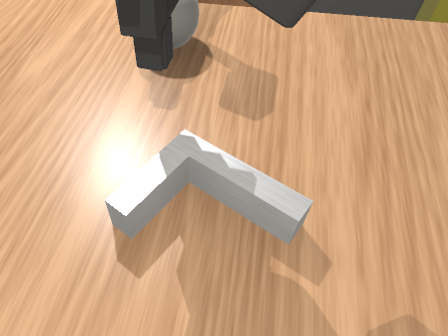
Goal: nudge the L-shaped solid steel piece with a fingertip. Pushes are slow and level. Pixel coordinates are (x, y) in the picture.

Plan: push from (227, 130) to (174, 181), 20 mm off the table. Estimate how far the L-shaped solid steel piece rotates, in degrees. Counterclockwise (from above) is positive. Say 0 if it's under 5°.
35
